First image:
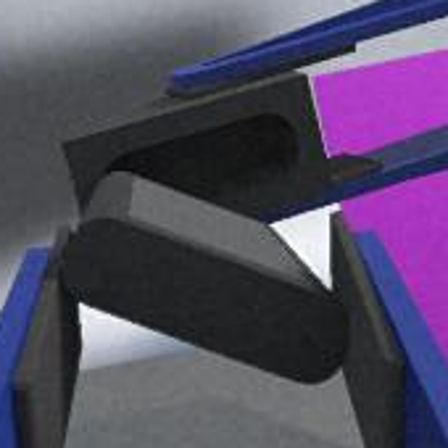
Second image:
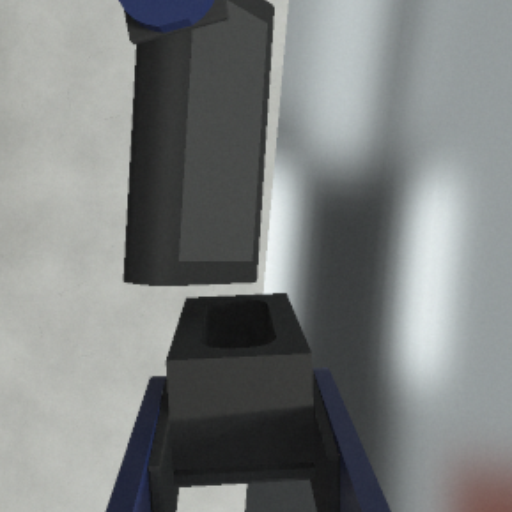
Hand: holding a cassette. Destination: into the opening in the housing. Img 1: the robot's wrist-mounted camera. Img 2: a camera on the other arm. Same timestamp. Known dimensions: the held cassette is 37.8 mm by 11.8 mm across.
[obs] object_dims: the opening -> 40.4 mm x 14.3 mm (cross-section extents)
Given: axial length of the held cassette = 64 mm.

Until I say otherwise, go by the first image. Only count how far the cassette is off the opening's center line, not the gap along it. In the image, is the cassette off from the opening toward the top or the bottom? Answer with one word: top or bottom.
bottom
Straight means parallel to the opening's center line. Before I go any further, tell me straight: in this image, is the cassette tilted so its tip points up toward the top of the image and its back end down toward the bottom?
No
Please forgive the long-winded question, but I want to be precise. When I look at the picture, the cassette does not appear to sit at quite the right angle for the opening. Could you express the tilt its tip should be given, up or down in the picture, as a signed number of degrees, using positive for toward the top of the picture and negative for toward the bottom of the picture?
+4°
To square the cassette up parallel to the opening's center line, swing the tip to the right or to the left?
left
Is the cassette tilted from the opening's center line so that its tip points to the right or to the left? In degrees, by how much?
8° right
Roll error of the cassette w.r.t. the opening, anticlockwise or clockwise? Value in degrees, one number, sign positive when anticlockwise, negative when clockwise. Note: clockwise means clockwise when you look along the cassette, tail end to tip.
-36
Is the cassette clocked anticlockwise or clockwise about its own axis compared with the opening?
clockwise
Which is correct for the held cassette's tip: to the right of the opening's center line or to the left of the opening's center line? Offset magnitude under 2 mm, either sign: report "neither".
left
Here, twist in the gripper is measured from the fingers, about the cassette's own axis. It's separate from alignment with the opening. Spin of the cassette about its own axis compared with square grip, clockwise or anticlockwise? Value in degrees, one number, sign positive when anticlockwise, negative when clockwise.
-24
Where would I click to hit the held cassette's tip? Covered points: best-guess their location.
(187, 226)
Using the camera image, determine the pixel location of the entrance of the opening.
(202, 167)
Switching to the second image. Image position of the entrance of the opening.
(237, 320)
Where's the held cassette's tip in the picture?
(195, 282)
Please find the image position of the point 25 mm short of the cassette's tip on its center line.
(202, 167)
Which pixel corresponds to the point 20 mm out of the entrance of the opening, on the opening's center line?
(233, 226)
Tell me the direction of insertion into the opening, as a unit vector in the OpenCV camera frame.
[0.04, 0.99, 0.16]
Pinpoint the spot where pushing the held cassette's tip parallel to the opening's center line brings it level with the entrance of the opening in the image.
(197, 314)
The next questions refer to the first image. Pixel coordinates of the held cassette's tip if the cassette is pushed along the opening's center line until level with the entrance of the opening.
(180, 219)
